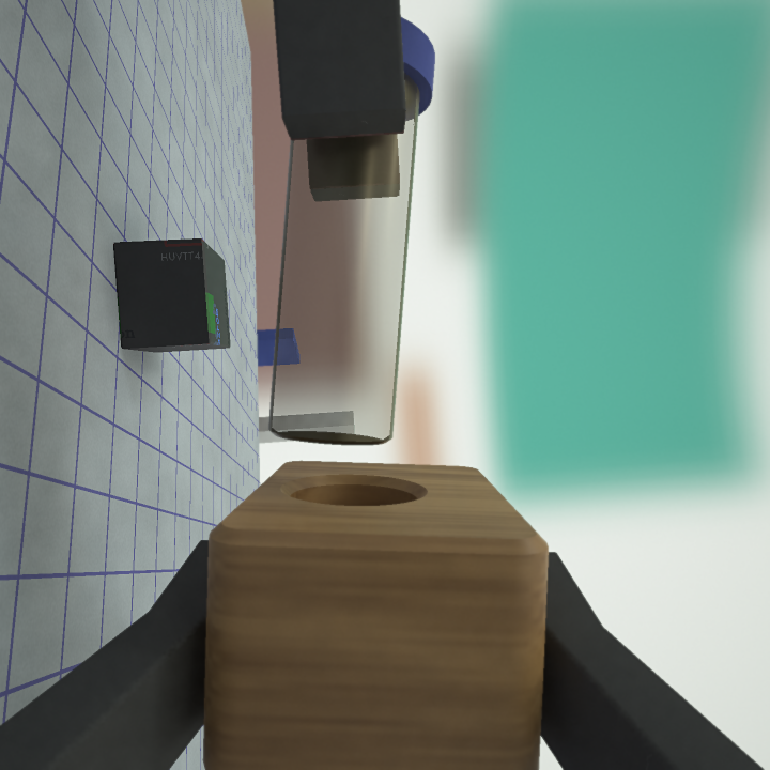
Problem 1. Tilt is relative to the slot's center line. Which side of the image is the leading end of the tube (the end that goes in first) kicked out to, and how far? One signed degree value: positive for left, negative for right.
3°

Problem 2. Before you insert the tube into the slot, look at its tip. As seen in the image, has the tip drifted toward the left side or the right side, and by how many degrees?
The left side, 3 degrees

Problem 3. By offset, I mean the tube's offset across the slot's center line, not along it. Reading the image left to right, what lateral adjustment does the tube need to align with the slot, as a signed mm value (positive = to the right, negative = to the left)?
+5.5 mm
